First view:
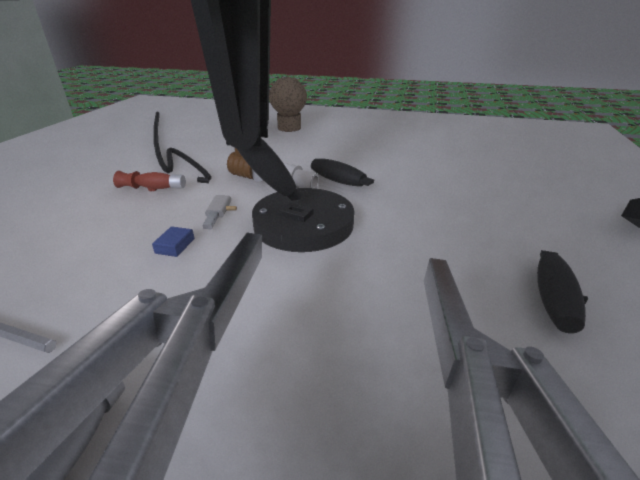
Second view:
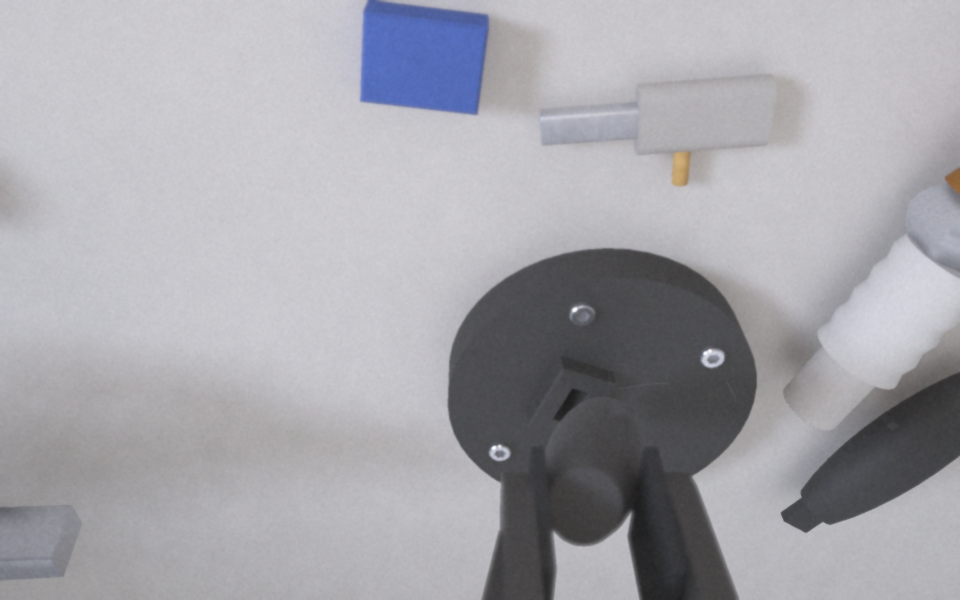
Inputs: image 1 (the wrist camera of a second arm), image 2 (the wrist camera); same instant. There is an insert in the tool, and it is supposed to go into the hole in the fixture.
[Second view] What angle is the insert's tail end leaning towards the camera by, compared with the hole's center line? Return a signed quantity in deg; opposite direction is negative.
34
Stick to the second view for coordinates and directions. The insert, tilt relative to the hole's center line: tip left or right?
right
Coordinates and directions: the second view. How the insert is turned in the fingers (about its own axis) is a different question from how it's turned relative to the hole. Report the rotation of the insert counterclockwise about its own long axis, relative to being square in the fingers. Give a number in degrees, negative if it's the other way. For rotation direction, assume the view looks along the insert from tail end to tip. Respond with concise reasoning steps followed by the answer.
Across its tip, its midline runs from (599, 415) to (610, 421)
Square in the fingers, that would run from (598, 417) to (611, 418)
So it's rolled about 26° clockwise
Answer: -26
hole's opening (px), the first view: (296, 209)
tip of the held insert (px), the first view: (296, 198)
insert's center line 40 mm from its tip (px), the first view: (257, 153)
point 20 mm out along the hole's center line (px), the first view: (295, 180)
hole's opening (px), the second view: (570, 406)
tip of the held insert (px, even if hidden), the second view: (604, 418)
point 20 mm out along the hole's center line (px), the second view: (581, 478)
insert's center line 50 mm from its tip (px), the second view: (588, 488)
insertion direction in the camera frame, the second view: [0.00, -0.58, 0.81]
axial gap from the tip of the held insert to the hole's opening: 4.2 mm
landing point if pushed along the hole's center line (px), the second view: (602, 404)
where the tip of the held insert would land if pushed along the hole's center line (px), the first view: (297, 204)
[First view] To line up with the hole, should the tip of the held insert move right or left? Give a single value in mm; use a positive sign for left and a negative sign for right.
0.5
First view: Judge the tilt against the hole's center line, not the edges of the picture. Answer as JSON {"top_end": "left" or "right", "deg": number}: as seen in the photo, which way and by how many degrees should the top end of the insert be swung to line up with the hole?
{"top_end": "right", "deg": 34}
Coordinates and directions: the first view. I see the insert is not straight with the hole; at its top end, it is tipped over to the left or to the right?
It is tipped to the left.
